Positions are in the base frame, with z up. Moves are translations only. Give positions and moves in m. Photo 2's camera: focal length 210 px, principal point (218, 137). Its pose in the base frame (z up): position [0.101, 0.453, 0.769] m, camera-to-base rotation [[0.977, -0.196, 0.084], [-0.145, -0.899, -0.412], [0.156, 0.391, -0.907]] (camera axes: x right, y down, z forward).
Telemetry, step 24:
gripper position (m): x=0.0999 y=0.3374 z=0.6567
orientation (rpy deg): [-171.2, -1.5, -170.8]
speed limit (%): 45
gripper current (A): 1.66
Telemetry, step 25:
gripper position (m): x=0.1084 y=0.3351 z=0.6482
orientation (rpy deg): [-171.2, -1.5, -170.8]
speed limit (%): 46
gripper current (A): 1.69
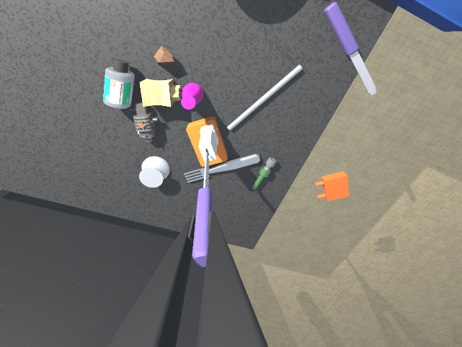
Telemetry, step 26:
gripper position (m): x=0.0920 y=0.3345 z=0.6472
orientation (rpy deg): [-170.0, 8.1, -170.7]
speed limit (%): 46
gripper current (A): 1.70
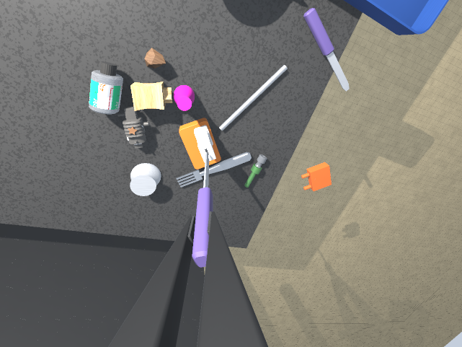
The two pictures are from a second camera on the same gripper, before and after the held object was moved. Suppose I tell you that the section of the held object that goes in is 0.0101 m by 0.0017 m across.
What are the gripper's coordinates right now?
x=0.0920 y=0.3345 z=0.6472
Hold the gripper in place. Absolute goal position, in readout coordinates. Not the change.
x=0.0920 y=0.3345 z=0.6472
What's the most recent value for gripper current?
1.70 A
